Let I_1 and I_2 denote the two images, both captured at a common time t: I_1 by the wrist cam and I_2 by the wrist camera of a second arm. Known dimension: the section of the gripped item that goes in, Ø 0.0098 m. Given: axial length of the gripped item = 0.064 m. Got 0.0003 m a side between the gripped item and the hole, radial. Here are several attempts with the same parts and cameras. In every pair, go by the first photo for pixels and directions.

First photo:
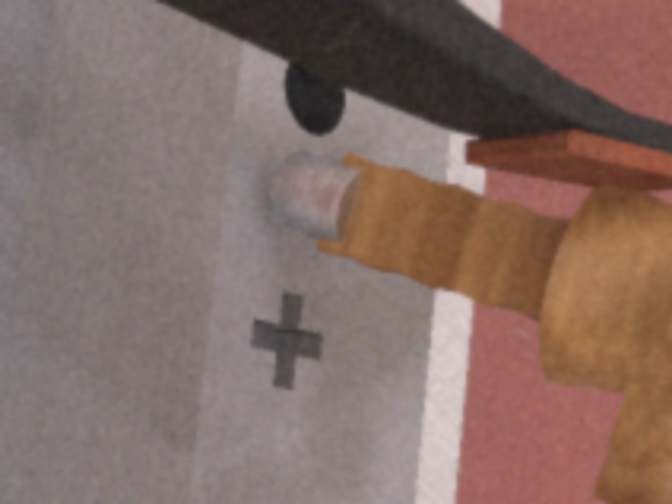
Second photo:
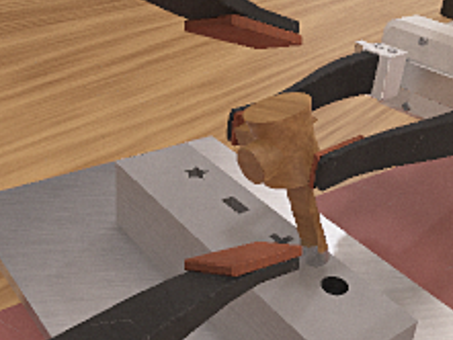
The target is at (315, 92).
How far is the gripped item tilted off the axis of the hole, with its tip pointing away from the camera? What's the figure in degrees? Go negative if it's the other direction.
-8
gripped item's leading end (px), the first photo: (294, 189)
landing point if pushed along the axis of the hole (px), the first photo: (282, 189)
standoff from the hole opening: 1.8 mm

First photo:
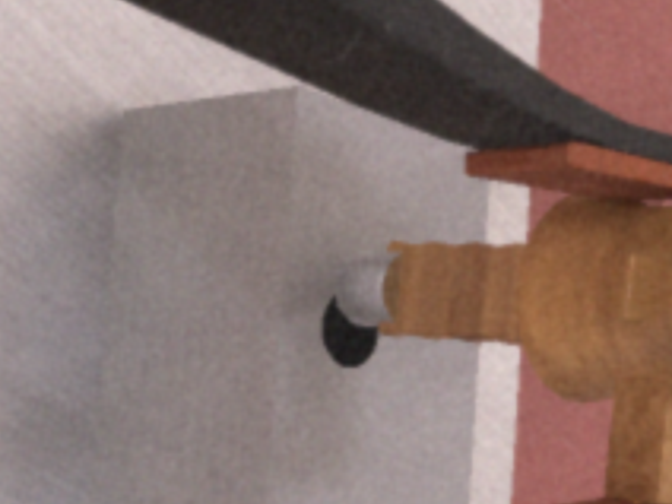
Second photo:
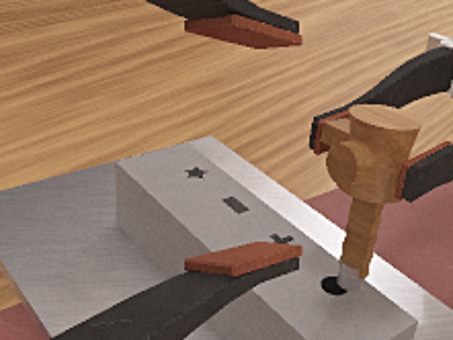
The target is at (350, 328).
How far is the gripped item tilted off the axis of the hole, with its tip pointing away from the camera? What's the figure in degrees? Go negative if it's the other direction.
6
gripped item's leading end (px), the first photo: (364, 287)
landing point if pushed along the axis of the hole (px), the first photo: (342, 288)
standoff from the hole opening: 3.8 mm

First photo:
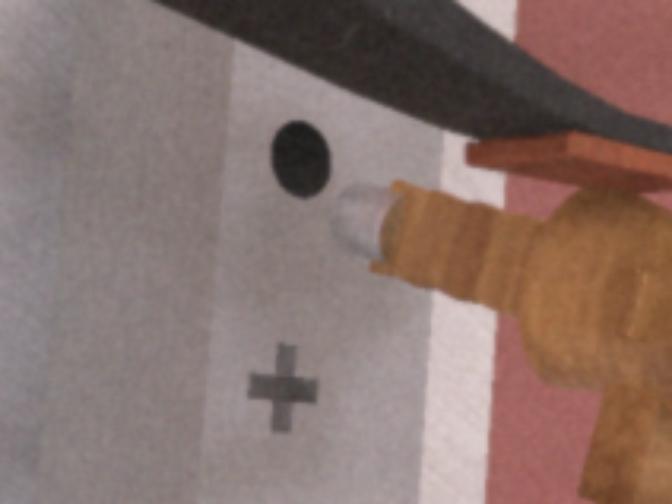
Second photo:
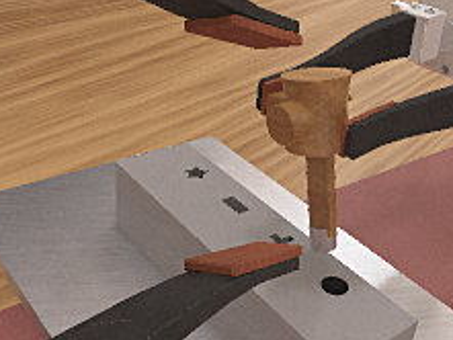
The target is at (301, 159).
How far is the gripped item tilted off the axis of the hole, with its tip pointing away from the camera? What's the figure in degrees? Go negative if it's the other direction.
4
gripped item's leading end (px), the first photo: (359, 218)
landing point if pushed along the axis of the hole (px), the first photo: (295, 223)
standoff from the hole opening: 11.9 mm
